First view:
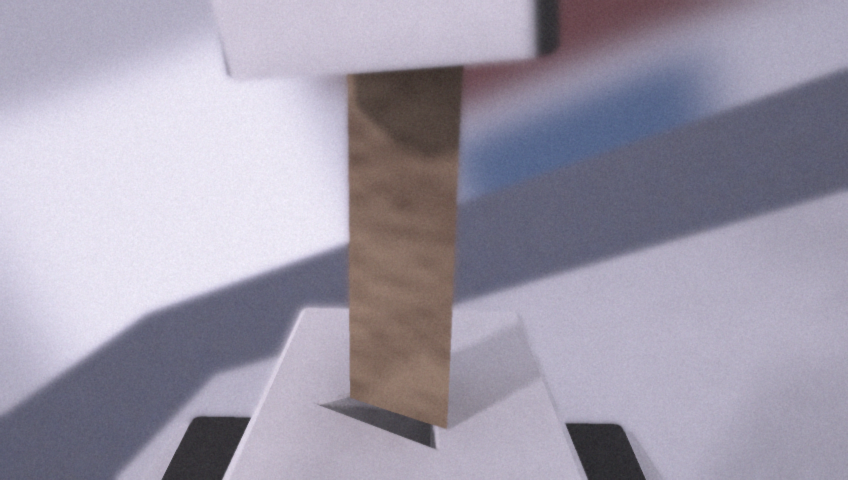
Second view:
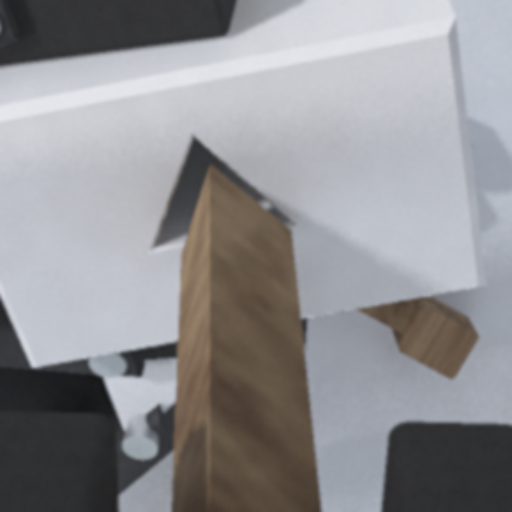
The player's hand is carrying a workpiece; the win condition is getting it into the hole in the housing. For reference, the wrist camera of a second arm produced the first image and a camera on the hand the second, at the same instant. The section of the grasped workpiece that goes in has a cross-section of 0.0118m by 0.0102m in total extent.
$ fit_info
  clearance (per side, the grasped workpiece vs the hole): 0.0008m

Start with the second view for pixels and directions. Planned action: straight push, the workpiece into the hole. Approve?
No. Roll the workpiece 2 degrees clockwise, as seen from its rear end. Move the workpiece 1.5 mm left and 1.5 mm to the near side. Then slide it straight in.
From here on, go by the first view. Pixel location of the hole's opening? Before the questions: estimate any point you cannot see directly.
[395, 404]
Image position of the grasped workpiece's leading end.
[411, 397]
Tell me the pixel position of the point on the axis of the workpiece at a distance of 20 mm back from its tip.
[416, 223]
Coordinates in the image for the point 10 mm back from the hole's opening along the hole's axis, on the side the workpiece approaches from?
[397, 320]
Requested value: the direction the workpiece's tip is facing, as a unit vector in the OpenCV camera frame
[-0.03, 0.96, 0.29]
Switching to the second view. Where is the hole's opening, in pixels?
[213, 205]
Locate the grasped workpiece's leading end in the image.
[227, 217]
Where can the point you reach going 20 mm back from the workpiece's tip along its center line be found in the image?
[231, 362]
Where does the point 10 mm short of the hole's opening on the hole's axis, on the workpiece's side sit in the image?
[213, 270]
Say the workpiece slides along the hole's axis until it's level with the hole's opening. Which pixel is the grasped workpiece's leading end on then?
[227, 216]
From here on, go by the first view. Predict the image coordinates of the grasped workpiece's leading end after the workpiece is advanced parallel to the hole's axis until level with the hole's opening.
[411, 398]
